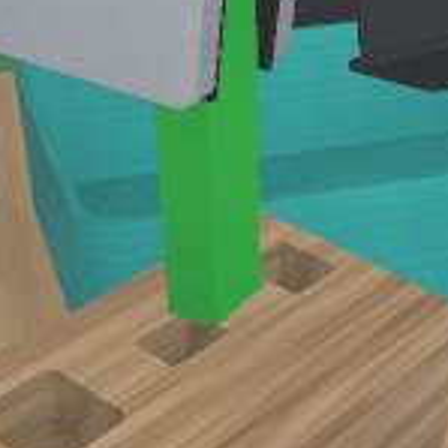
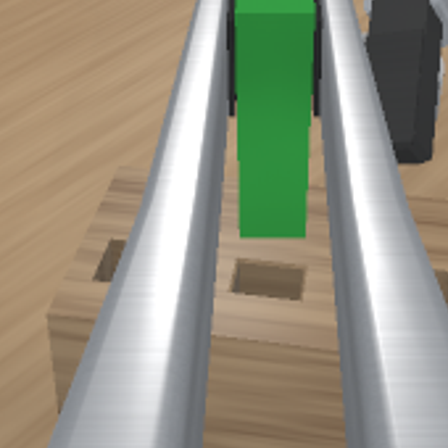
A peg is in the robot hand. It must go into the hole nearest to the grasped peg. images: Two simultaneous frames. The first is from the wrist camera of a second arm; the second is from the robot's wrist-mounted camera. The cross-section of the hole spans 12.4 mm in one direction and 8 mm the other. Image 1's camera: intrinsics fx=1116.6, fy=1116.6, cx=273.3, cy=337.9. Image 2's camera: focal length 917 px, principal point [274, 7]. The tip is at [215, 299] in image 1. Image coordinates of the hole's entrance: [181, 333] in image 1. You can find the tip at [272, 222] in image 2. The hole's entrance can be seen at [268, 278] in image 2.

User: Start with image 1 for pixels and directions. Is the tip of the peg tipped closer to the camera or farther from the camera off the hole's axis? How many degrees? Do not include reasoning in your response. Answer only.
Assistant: closer, 4.6°

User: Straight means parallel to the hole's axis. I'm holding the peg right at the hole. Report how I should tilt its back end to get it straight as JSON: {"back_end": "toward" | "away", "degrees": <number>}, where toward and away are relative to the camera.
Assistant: {"back_end": "toward", "degrees": 4.6}

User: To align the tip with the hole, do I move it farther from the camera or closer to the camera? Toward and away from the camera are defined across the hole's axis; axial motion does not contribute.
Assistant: farther

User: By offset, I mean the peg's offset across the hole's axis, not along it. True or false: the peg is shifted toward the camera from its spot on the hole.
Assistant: True

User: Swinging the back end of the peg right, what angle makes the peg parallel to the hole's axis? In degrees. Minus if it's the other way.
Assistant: +6.5

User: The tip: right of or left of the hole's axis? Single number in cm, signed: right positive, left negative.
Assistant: +0.44

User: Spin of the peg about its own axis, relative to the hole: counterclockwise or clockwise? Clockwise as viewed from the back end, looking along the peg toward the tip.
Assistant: counterclockwise

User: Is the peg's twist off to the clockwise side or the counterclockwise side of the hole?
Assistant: counterclockwise
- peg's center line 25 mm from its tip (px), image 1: [208, 128]
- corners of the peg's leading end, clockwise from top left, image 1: [168, 312], [215, 275], [261, 287], [216, 326]
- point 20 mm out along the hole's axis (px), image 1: [190, 213]
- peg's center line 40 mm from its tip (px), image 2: [274, 49]
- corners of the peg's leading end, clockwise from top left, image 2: [240, 206], [304, 207], [305, 238], [239, 238]
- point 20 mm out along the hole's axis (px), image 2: [270, 191]
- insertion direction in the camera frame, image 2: [-0.02, 0.89, 0.45]
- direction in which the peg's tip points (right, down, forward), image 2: [-0.01, 0.82, 0.57]
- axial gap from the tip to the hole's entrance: 0.85 cm
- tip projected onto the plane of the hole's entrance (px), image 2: [271, 258]
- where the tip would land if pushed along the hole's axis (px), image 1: [211, 349]
